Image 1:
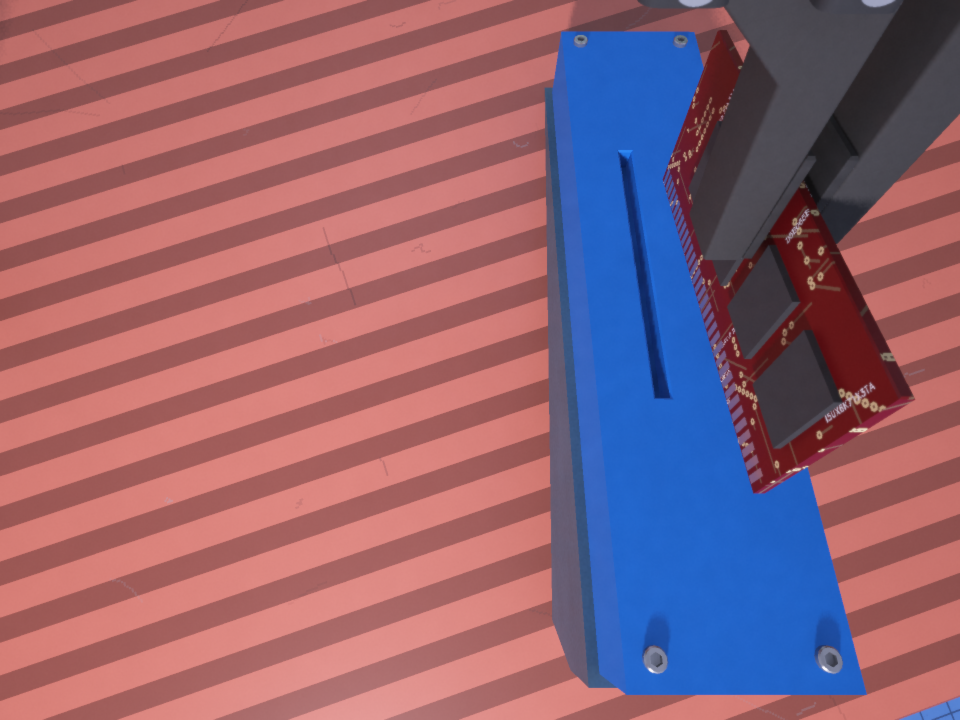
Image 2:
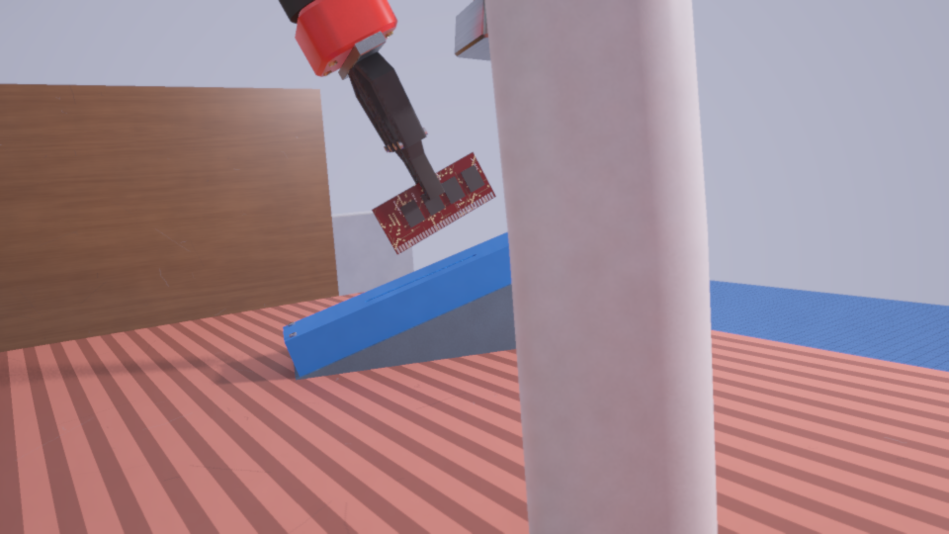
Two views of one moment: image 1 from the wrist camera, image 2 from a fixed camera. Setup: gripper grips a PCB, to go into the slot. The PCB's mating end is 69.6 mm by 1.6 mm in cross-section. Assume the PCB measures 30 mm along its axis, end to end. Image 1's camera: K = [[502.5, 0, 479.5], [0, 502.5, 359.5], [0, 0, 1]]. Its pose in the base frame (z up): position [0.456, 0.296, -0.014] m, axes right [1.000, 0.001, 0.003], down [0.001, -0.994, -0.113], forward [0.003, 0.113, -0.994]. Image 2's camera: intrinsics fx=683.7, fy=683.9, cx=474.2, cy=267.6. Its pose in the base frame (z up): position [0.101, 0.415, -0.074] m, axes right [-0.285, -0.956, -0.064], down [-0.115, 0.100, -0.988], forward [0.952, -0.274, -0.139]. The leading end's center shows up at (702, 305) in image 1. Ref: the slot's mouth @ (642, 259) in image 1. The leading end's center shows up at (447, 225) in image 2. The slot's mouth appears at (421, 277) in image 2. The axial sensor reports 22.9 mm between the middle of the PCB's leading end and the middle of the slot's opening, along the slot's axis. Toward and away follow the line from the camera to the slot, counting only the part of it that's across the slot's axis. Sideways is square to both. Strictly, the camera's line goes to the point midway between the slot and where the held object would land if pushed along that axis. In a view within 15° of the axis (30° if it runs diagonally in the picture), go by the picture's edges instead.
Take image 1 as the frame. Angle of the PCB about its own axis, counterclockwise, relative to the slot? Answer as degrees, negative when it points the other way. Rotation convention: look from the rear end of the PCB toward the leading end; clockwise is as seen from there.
0
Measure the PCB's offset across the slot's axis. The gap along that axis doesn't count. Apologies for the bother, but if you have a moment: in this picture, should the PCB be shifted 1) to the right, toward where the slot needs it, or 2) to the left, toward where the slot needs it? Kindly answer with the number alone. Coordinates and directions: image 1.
2
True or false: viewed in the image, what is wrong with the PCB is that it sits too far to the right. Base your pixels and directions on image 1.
True
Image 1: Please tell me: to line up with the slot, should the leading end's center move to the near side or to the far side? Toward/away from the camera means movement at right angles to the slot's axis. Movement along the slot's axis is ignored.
Far side
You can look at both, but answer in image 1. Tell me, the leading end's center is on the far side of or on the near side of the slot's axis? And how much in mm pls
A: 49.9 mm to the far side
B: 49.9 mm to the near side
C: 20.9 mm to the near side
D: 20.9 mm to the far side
C
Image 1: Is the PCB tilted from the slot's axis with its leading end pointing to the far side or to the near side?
Near side
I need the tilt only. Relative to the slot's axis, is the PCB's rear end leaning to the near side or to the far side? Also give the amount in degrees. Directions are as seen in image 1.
7° to the far side
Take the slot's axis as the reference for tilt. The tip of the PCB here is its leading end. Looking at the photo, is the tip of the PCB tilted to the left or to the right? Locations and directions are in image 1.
To the right.
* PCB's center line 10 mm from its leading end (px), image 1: (725, 268)
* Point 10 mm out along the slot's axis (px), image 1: (655, 234)
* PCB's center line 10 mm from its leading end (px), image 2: (439, 210)
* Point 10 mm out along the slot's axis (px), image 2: (415, 262)
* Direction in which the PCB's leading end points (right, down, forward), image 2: [0.46, 0.85, 0.25]
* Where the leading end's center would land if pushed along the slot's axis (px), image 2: (460, 260)
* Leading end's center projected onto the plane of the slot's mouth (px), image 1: (661, 356)
